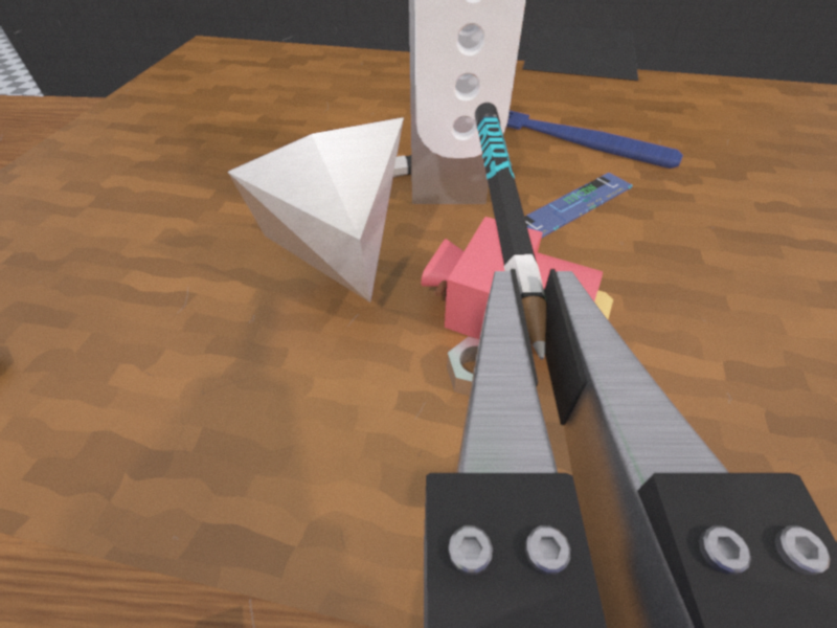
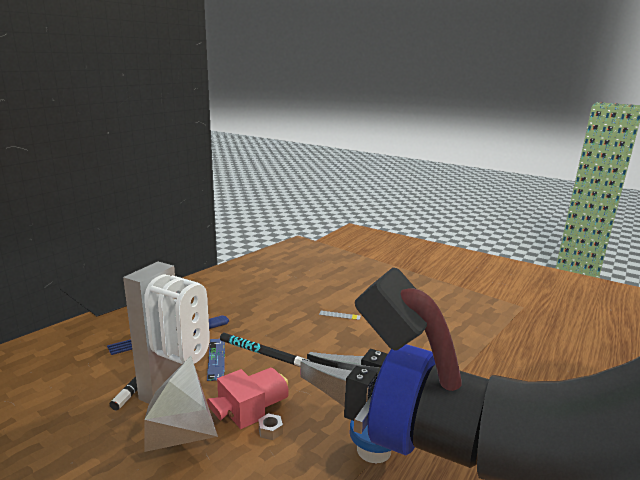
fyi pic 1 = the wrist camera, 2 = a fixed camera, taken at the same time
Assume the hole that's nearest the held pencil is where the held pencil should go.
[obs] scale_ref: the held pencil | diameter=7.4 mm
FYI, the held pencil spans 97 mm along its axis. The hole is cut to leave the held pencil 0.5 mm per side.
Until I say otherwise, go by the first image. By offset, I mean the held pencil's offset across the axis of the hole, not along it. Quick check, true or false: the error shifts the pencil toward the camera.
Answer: True

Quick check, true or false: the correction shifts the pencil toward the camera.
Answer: False

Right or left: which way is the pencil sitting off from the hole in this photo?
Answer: right

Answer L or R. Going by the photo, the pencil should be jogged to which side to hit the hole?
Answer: L

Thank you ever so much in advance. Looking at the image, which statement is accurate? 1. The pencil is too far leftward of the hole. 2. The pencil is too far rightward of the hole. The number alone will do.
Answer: 2
